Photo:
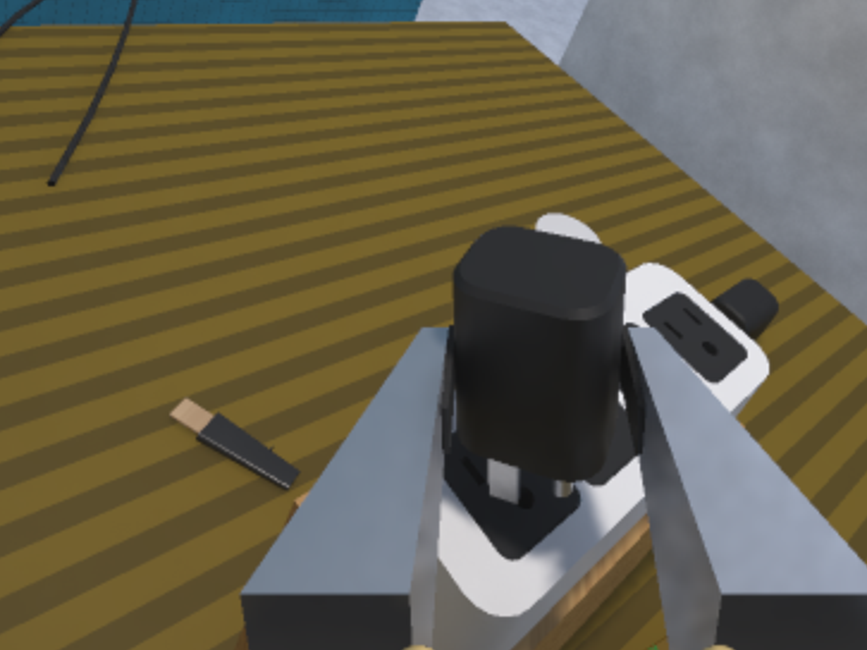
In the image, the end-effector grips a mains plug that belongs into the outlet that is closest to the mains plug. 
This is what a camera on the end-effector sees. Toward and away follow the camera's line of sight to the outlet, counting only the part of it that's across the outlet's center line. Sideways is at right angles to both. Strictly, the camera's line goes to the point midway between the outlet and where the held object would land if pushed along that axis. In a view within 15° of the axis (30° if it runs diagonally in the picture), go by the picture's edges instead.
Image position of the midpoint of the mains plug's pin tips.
(535, 481)

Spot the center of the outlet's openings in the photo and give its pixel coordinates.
(506, 475)

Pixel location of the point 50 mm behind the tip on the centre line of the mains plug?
(539, 290)

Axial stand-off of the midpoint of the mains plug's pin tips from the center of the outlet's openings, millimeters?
7.0 mm

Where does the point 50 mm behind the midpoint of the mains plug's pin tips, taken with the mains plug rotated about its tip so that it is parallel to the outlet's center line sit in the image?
(633, 324)

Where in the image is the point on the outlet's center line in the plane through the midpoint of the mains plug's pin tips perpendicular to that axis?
(517, 456)

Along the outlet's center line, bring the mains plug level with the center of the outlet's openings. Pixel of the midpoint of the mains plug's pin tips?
(524, 499)

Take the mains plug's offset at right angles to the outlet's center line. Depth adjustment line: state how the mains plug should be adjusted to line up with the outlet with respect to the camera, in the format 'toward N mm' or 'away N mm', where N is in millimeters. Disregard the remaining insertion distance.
away 2.1 mm

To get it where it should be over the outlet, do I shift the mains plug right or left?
left

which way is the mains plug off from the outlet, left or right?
right

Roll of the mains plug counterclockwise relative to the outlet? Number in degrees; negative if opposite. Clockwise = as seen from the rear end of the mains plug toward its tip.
23

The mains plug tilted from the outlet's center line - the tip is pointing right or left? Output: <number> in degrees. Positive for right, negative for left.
22
